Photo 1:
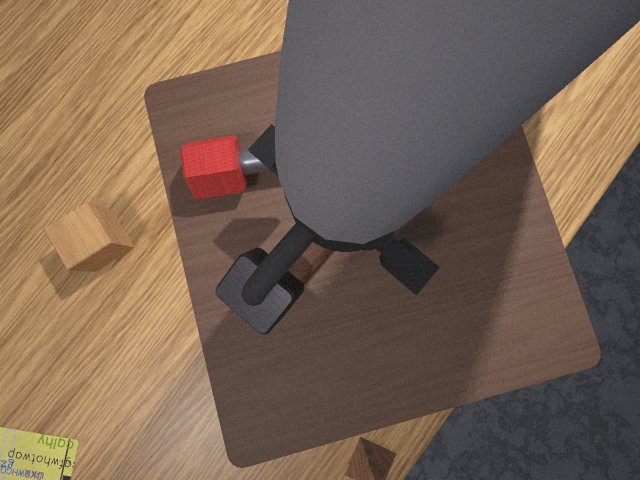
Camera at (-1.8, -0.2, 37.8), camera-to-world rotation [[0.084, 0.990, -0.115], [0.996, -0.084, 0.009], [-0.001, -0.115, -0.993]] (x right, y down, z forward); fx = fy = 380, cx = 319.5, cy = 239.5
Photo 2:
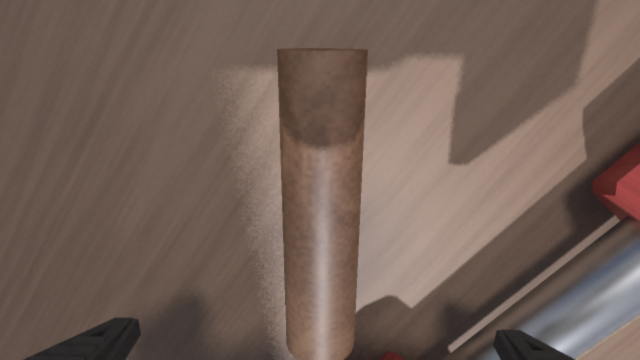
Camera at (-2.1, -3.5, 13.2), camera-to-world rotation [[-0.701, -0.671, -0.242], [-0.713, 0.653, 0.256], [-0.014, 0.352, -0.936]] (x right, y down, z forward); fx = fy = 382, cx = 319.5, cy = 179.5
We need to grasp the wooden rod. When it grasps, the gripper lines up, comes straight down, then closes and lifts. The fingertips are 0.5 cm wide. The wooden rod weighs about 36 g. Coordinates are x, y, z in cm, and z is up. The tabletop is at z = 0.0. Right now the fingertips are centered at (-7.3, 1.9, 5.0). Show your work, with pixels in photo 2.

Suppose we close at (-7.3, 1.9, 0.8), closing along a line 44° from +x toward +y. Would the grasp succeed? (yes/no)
Open fingertips: (191, 245) and (447, 253)
Their height above the table: 0.8 cm
Way in: clear.
The fingers overlap it by 1.8 cm from their tips.
Width at the pads: 2.6 cm
Once gripped, the pads press on it head-on.
Weight: about 36 g
Center of mass: (321, 215), 1.7 cm horizontally from the middle of where it's gripped
The pads can hold that.
Answer: yes
